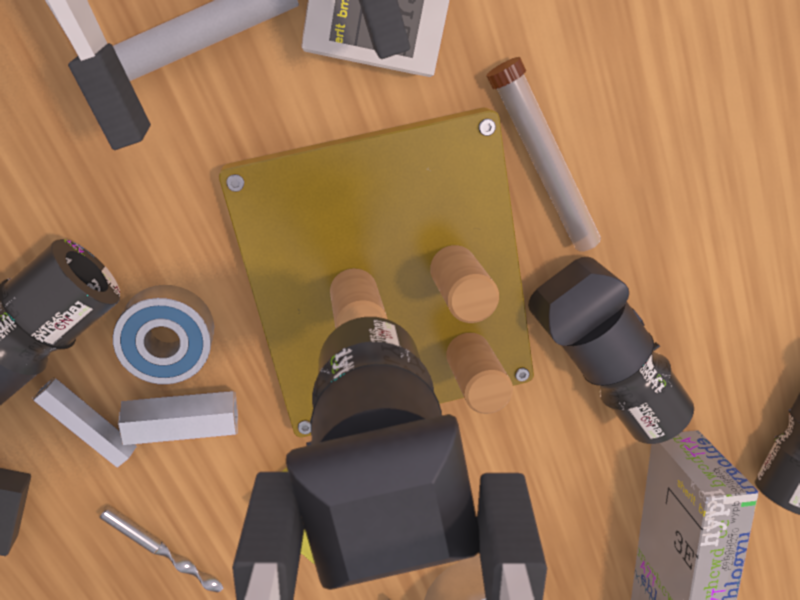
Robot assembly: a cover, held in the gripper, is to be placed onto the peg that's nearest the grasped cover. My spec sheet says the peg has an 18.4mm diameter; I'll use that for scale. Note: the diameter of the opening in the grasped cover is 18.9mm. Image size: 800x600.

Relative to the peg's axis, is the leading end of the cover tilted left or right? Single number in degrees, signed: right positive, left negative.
2

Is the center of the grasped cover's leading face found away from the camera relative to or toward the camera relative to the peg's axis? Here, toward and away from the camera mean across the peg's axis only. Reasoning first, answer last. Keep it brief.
Leading end at (369, 363), peg at (362, 326)
Gap along the axis ≈ 34.1 mm
Pushed straight on, it lands at (358, 319)
Its miss has a component of 7.4 px toward the camera
Scale that way ≈ 2.65 px/mm
Offset = 7.4 / 2.65 = 2.8 mm
=> toward

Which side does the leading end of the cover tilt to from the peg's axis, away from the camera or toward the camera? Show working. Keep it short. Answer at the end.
Leading end at (369, 363)
50 mm back along its center line: (379, 445)
If it were straight, that would be at (391, 457)
The difference has a component of 14.4 px toward the camera
At about 3.58 px/mm, that's 14.4 / 3.58 = 4.0 mm
Its back end leans asin(4.0 / 50) = 5° that way, so its leading end points away from the camera
=> away
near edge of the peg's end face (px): (357, 305)
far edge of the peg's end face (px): (366, 346)
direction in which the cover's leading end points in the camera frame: [-0.09, -0.30, 0.95]
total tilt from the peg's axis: 5 deg
